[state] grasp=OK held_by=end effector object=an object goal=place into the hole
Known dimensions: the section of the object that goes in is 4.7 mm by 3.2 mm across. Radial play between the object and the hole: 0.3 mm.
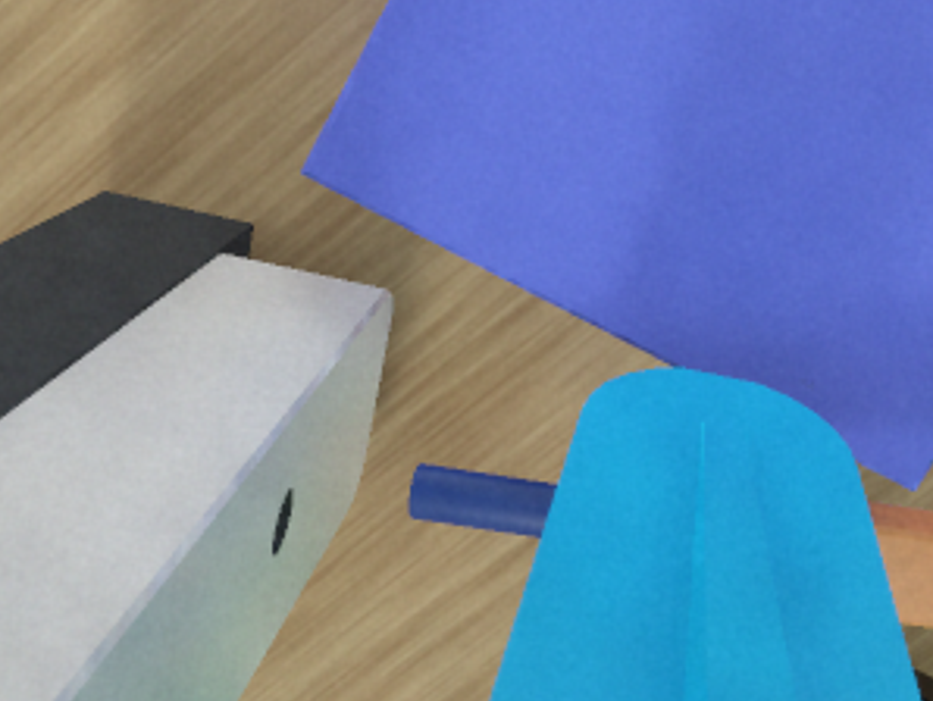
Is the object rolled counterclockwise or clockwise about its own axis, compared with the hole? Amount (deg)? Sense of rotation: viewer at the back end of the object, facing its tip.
Counterclockwise, 7 degrees

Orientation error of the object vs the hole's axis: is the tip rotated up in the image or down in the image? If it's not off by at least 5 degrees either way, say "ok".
ok

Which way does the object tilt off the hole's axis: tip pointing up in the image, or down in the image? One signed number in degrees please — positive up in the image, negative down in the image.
-2

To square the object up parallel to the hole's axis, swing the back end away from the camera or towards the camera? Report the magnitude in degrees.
Away, 6 degrees

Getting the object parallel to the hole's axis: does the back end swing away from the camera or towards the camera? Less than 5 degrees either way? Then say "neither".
Away
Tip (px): (415, 490)
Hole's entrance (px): (283, 522)
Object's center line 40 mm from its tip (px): (917, 567)
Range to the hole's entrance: 9.9 cm
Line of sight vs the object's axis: 77 degrees
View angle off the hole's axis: 78 degrees
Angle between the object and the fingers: 86 degrees
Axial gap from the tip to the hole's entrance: 9 mm
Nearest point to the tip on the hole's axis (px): (400, 544)
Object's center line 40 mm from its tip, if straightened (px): (902, 585)
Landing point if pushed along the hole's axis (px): (299, 468)
